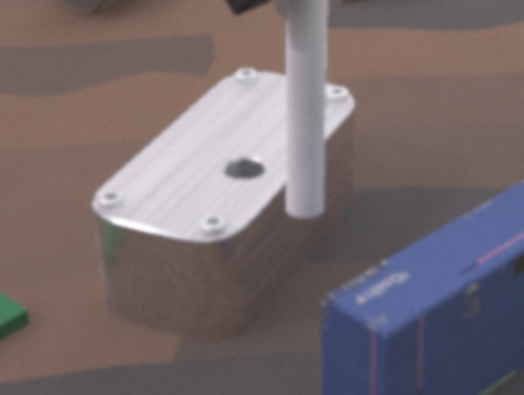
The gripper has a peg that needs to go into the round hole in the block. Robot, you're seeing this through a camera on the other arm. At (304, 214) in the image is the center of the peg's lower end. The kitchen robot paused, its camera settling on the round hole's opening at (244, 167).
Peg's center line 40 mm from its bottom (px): (306, 29)
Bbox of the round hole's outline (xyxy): [224, 157, 265, 178]
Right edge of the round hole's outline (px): (265, 167)
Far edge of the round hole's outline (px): (244, 157)
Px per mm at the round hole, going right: 4.7
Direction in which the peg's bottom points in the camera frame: [-0.03, 0.88, 0.48]
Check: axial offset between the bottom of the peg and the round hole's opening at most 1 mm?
Yes
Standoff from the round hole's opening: 0.3 mm
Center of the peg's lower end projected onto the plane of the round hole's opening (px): (304, 215)
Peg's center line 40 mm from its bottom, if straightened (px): (299, 35)
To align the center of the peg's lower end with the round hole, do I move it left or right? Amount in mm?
Left, 12.1 mm
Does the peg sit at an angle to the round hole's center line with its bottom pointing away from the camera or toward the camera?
Toward
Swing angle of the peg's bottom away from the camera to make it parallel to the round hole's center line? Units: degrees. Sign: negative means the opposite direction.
4
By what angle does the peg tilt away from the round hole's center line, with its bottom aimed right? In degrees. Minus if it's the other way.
-2
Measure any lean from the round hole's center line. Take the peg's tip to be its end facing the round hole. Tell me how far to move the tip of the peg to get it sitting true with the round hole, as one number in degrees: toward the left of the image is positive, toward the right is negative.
-2°
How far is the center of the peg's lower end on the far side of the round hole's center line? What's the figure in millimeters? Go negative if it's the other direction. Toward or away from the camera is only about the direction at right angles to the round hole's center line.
-19.9
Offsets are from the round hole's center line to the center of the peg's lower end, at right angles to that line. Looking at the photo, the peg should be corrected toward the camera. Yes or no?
No
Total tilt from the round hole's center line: 4°
